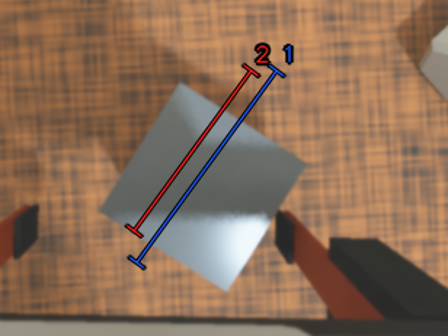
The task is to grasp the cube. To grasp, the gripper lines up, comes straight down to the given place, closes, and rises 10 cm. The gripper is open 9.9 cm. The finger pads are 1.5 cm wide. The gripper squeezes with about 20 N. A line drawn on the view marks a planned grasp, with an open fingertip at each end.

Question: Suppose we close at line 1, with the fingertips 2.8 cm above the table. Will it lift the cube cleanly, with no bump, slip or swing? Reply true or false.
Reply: true
